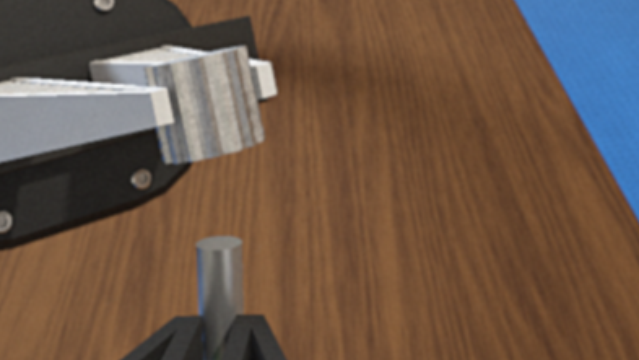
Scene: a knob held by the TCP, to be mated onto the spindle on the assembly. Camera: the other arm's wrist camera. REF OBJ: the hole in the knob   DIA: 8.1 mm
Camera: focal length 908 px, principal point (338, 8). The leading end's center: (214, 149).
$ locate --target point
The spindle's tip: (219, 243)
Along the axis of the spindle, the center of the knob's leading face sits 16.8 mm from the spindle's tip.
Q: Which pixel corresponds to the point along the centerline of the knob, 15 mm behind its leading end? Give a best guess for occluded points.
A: (196, 60)

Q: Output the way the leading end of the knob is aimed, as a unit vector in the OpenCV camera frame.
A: [0.20, 0.98, 0.01]

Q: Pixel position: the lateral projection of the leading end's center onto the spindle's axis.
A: (216, 145)

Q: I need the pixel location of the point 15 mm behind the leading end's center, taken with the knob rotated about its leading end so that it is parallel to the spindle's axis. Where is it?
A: (212, 59)

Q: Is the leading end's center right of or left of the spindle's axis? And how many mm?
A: Left, 0.2 mm

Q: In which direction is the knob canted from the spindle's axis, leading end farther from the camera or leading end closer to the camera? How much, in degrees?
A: Closer, 4 degrees

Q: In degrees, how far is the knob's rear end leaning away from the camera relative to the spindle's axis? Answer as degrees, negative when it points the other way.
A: 4

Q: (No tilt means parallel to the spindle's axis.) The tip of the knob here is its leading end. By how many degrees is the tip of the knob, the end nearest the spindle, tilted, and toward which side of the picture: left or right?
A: 10° to the right

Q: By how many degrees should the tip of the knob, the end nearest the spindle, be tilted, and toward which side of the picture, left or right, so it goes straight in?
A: 10° to the left

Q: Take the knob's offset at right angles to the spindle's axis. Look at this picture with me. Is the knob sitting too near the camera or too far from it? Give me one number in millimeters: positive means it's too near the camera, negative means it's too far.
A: +3.8 mm

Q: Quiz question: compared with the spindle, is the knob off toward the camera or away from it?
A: Toward it
